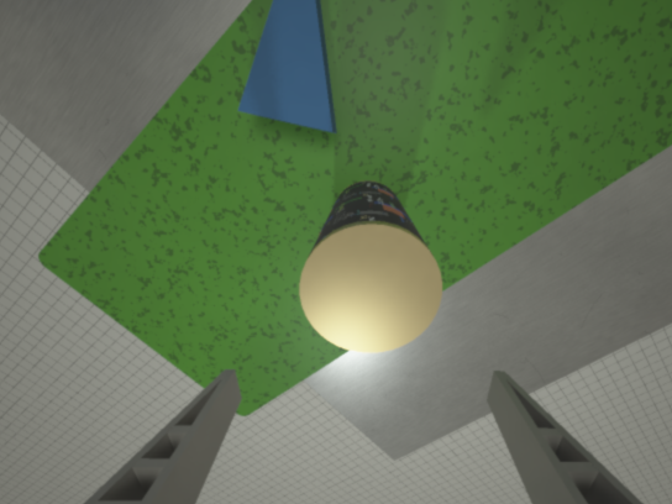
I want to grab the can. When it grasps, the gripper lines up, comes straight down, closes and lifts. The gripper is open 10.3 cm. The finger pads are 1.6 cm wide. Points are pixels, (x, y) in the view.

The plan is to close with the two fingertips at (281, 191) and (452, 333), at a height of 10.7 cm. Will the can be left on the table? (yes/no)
no
